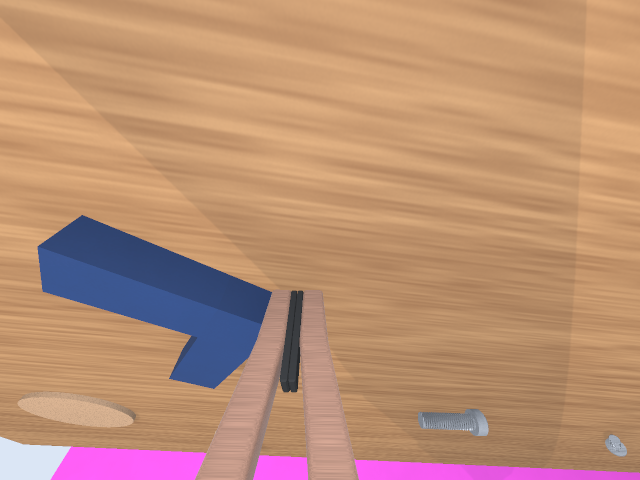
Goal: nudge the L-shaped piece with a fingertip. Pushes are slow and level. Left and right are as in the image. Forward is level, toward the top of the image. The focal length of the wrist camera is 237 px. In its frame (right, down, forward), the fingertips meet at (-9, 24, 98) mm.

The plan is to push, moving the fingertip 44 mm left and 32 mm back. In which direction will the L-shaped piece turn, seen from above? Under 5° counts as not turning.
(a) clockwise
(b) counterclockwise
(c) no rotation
a

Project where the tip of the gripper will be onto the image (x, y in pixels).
(214, 336)

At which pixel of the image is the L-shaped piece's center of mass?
(195, 321)

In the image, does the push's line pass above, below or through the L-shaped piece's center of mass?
Below it
